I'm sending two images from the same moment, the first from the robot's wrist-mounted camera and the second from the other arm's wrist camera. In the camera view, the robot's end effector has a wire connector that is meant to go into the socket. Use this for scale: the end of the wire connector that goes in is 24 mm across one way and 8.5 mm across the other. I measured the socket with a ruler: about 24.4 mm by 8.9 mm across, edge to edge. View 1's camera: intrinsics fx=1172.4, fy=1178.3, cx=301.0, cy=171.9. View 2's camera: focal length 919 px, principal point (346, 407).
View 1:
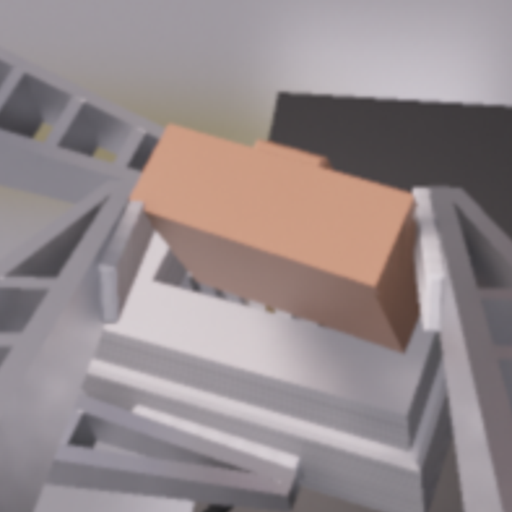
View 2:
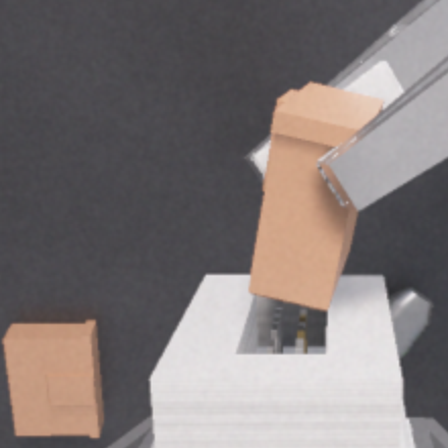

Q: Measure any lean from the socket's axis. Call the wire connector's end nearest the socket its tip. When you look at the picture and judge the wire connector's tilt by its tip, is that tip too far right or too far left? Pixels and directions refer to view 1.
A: The tip is too far right.
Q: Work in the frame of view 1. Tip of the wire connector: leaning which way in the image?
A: Right
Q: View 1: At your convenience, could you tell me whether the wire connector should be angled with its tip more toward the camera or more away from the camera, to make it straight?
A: Toward
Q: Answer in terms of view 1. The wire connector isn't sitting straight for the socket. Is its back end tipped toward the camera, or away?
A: Toward
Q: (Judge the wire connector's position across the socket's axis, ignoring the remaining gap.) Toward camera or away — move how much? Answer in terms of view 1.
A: 4.7 mm away from the camera.
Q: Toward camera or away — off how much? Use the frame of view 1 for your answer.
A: 4.7 mm toward the camera.
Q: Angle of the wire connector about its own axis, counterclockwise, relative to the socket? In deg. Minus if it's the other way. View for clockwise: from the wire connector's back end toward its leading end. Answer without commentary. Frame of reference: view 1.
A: -6
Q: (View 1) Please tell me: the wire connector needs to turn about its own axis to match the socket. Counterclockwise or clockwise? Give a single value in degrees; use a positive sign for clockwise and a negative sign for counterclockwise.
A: -6
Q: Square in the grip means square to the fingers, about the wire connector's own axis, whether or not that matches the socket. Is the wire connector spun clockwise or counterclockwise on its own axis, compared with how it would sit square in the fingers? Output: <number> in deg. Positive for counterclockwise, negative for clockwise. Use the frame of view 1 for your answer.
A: -23
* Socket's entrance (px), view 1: (268, 274)
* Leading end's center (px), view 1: (314, 281)
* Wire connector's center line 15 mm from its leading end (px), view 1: (276, 217)
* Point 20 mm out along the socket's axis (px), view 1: (240, 159)
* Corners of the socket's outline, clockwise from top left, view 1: (184, 216), (388, 267), (362, 337), (151, 280)
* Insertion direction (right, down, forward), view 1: [0.11, 0.61, 0.78]
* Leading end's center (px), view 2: (303, 270)
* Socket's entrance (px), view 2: (287, 318)
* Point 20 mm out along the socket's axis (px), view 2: (284, 129)
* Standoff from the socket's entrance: 3.9 mm
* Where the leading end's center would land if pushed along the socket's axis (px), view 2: (303, 302)
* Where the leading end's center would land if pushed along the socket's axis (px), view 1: (318, 300)
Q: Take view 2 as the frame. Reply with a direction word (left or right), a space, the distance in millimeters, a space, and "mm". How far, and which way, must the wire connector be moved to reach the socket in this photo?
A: left 1.9 mm
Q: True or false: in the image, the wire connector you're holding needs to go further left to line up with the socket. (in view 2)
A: True
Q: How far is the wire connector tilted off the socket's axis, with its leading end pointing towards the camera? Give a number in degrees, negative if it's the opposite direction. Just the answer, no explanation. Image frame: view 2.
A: -5
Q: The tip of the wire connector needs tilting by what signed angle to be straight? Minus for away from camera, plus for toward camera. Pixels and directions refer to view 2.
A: +5°
